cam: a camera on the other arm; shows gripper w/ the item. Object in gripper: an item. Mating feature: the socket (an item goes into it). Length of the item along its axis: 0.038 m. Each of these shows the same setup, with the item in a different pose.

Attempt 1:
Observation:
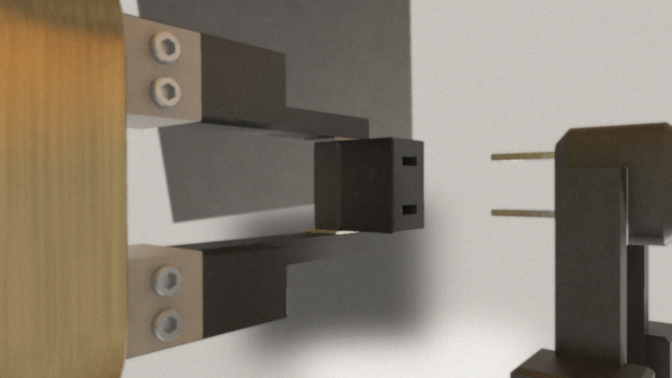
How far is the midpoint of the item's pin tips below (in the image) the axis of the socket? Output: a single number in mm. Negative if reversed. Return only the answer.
0.0

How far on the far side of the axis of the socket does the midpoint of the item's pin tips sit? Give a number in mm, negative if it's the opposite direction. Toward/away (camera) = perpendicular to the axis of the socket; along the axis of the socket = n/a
0.0

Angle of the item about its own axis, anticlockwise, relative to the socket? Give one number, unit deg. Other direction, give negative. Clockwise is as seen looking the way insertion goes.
0

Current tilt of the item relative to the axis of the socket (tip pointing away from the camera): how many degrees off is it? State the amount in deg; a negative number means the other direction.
0

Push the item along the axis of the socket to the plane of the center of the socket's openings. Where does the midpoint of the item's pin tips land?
[409, 185]

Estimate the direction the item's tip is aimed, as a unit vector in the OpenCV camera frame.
[-0.79, 0.00, 0.61]

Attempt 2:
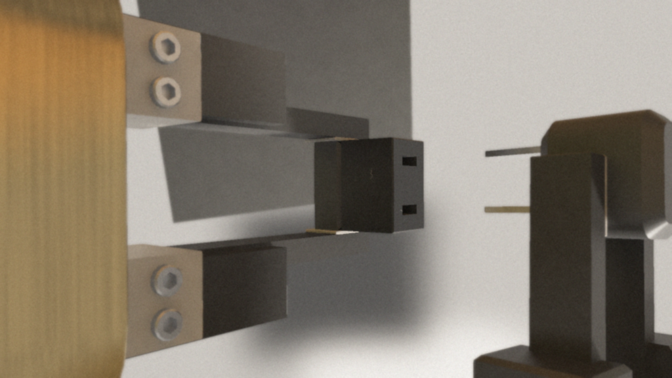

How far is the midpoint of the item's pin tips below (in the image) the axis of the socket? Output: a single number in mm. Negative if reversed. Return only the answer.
-0.5

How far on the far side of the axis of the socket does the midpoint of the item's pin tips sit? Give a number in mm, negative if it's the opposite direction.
-1.6

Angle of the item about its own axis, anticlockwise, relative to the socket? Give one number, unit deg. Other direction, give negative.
-4

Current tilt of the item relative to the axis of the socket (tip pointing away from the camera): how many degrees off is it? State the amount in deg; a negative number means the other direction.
9

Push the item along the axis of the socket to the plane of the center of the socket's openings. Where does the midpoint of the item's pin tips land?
[406, 183]

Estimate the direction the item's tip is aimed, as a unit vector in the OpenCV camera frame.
[-0.68, 0.03, 0.73]

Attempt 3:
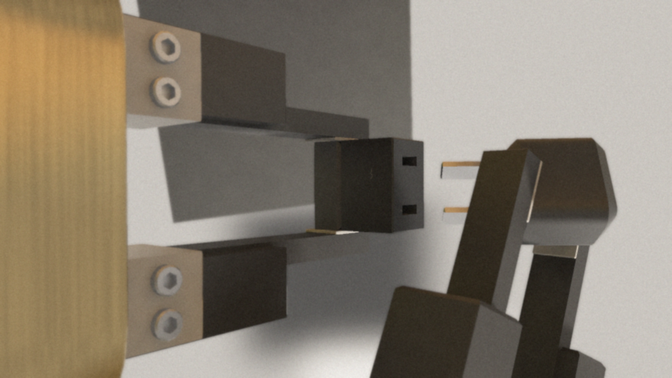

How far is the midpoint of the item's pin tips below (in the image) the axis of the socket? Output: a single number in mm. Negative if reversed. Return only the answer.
1.9

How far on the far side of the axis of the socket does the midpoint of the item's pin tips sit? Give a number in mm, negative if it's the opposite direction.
-1.5

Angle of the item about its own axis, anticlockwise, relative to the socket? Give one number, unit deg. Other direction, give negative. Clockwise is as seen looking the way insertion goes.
-30

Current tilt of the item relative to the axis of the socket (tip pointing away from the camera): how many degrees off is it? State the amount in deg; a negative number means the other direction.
-31

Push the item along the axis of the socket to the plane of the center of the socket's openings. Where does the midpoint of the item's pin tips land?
[406, 192]

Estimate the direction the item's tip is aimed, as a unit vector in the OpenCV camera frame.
[-0.99, 0.01, 0.12]

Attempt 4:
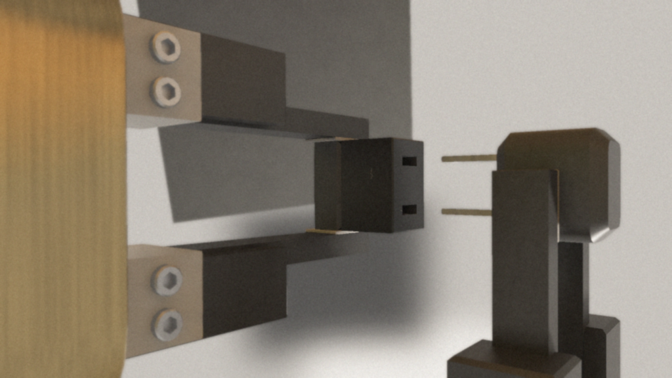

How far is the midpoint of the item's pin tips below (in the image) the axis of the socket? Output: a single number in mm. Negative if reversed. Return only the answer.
0.0

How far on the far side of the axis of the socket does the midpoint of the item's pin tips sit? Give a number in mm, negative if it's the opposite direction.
-0.4

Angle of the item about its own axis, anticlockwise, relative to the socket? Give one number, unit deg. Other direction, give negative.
0

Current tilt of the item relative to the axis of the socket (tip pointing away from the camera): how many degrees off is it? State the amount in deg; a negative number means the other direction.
0

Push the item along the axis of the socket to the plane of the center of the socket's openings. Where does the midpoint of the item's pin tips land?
[408, 185]

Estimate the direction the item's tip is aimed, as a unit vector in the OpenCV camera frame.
[-0.80, -0.01, 0.61]

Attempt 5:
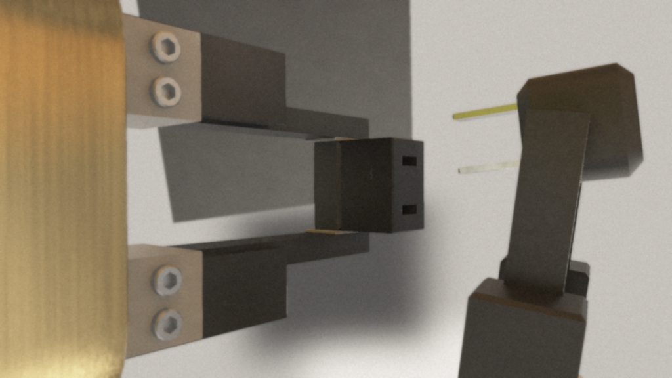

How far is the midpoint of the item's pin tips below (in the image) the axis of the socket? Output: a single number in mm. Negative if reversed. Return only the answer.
-9.8

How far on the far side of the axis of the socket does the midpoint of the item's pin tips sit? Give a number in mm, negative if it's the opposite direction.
-2.3

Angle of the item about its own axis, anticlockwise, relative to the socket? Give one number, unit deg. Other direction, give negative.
2

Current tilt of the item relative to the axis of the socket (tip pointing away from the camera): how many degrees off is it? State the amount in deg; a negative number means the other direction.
-11

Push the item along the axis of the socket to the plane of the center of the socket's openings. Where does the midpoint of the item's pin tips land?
[404, 147]

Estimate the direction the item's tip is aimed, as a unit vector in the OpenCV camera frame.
[-0.89, 0.10, 0.45]

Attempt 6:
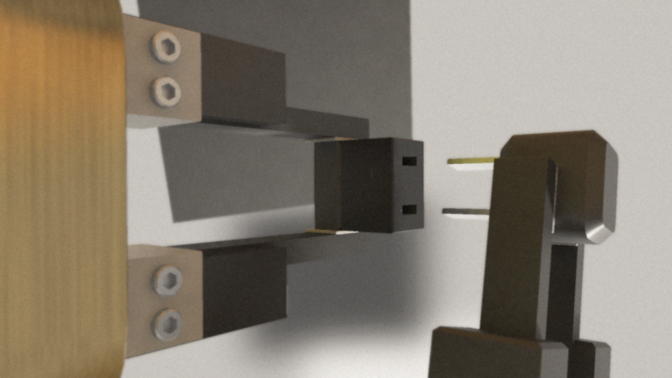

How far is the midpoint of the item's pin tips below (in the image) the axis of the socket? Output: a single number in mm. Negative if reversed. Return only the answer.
0.9

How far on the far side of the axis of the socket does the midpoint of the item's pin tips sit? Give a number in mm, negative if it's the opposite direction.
4.2

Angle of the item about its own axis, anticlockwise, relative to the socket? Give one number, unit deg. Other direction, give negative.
-13

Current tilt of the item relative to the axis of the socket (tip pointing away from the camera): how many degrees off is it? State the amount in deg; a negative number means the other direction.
0

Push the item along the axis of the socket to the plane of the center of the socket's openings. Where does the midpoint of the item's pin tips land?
[417, 188]

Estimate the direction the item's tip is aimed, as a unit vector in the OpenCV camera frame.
[-0.79, 0.00, 0.61]

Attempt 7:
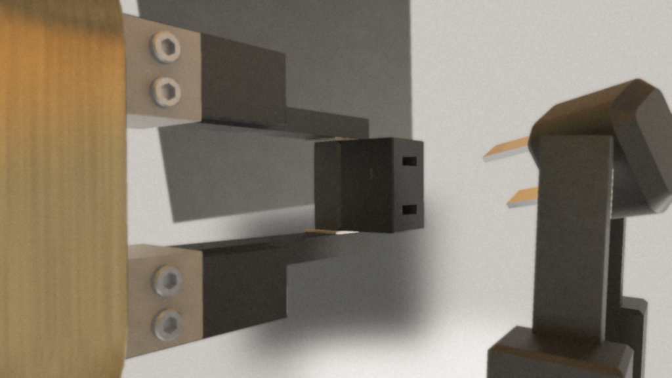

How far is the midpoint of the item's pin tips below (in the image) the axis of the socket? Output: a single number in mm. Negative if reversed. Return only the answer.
-1.9

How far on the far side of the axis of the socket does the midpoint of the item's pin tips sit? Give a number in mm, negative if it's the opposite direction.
3.6

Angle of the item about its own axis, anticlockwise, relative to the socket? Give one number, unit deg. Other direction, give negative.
29

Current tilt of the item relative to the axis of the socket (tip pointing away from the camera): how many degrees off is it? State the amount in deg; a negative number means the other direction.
19

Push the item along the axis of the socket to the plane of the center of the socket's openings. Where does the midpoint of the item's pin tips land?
[416, 178]

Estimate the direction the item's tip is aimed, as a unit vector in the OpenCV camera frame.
[-0.55, 0.15, 0.82]
